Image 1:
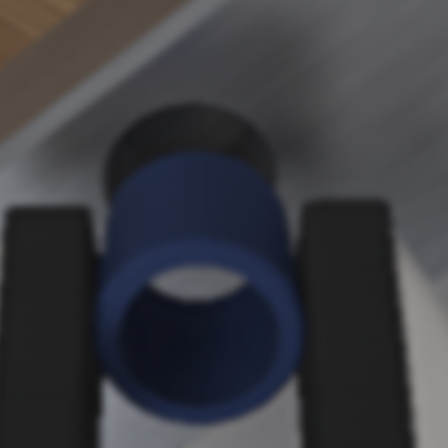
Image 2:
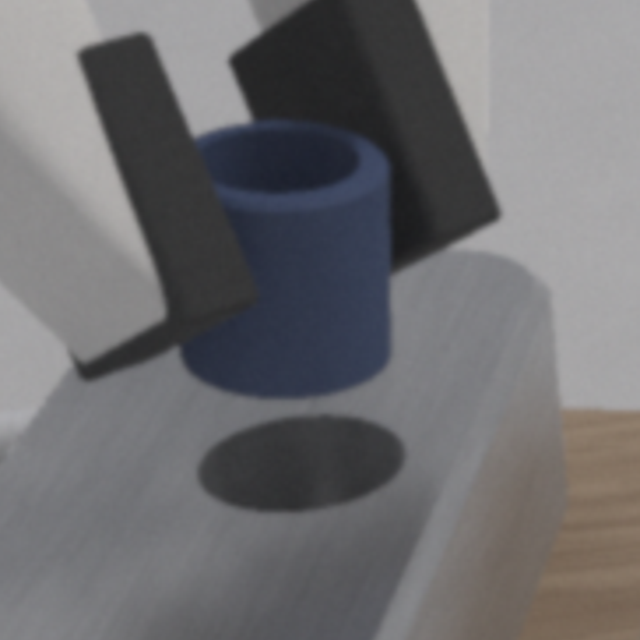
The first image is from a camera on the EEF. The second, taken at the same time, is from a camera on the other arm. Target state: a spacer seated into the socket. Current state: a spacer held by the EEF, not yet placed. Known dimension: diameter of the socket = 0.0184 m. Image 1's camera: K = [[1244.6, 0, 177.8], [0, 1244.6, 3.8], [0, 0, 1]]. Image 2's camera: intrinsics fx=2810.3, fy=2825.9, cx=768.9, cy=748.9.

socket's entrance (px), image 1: (190, 181)
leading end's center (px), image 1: (196, 237)
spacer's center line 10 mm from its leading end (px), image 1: (198, 292)
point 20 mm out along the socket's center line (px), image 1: (203, 294)
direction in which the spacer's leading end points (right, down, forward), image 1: [0.00, -0.31, 0.95]
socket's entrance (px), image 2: (302, 462)
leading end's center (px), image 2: (286, 351)
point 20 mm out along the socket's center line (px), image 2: (272, 251)
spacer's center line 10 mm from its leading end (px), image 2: (281, 243)
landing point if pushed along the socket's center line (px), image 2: (302, 462)
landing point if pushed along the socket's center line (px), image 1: (190, 180)

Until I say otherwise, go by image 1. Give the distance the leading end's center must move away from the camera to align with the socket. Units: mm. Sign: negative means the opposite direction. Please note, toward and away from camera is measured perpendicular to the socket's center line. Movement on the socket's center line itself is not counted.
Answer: 0.1

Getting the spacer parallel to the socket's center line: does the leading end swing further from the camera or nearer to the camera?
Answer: nearer

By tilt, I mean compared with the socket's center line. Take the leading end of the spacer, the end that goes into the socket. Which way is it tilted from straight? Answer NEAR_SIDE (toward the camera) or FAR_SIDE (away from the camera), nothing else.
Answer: FAR_SIDE

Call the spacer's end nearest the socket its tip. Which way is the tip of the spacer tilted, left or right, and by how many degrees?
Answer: Right, 2.7 degrees
